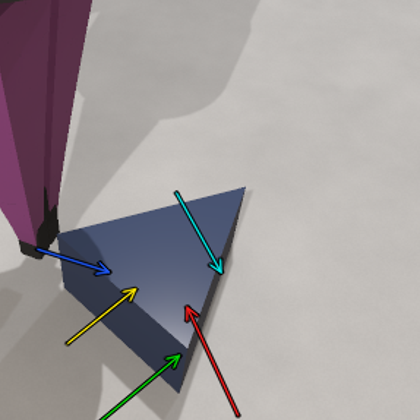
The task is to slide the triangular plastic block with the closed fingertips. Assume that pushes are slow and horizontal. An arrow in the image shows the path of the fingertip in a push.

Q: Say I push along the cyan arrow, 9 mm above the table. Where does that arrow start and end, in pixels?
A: From (176, 192) to (221, 272)

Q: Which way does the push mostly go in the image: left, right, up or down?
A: down

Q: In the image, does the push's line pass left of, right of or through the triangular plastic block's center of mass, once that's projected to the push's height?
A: Right of it

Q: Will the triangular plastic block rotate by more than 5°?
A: Yes.
